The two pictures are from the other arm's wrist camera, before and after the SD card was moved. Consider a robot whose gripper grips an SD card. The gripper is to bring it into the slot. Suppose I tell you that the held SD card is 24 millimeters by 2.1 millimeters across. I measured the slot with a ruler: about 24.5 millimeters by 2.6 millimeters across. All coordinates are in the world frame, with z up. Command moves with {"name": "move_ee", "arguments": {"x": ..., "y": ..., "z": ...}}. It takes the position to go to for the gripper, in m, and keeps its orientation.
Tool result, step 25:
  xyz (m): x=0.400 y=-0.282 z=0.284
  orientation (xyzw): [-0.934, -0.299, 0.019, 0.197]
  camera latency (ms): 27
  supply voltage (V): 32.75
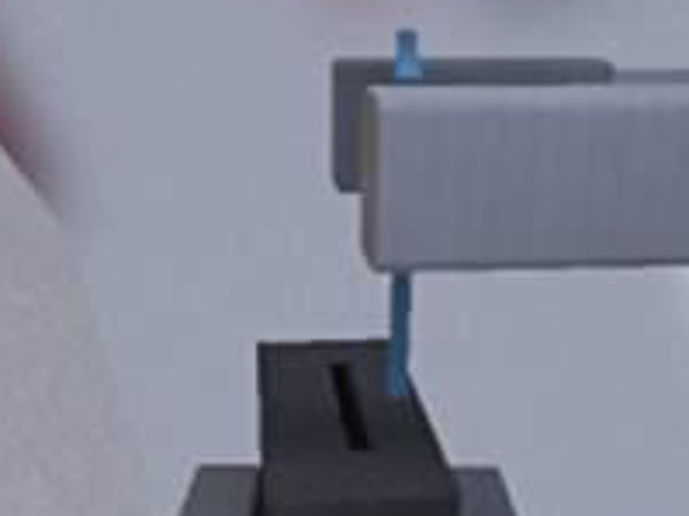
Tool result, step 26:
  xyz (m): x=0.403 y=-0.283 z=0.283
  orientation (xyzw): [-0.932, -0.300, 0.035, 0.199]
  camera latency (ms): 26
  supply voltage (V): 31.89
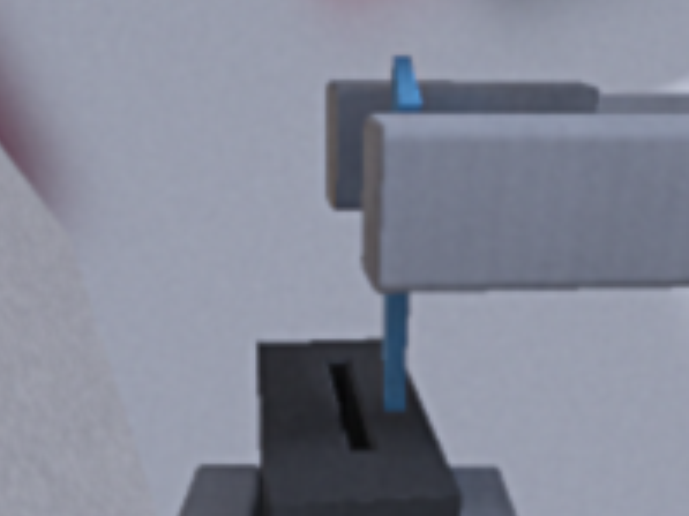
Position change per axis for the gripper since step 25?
x=0.003 y=-0.001 z=-0.001
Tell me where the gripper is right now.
x=0.403 y=-0.283 z=0.283
